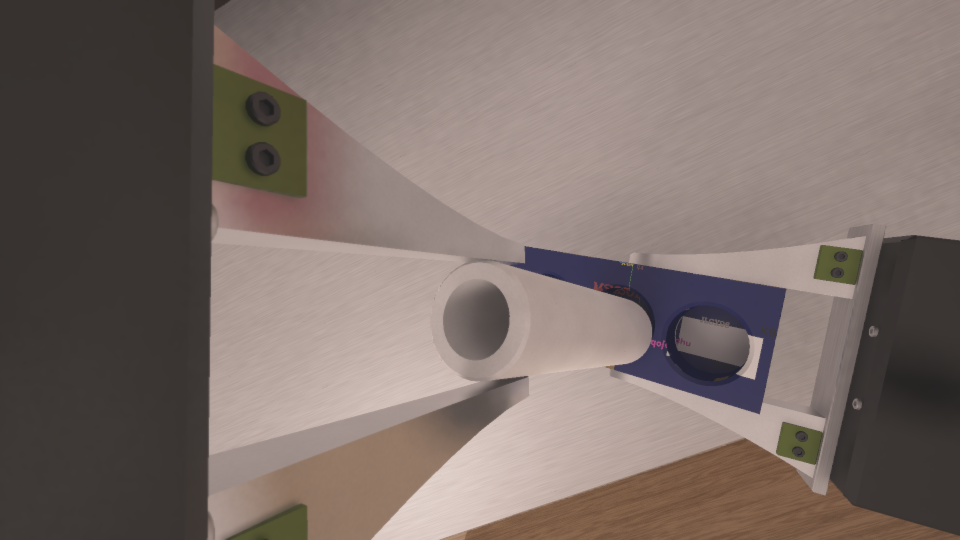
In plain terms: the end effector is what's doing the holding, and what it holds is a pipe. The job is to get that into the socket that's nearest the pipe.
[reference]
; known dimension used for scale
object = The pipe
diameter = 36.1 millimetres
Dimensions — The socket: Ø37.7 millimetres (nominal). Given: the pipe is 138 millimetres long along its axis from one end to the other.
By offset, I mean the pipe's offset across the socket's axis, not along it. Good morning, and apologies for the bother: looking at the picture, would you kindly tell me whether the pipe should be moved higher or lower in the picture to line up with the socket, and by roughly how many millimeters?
Higher, by 5.0 mm

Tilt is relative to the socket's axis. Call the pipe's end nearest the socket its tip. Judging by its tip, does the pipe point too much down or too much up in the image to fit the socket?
down

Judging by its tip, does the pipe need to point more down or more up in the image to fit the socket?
up

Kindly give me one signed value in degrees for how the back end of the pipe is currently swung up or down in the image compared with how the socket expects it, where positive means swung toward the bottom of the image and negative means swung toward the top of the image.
-5°

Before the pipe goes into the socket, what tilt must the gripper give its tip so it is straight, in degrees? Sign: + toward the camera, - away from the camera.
+2°

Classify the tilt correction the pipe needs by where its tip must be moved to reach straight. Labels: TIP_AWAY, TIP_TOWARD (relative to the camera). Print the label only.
TIP_TOWARD

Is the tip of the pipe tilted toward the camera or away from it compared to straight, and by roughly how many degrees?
Away from the camera, 2°
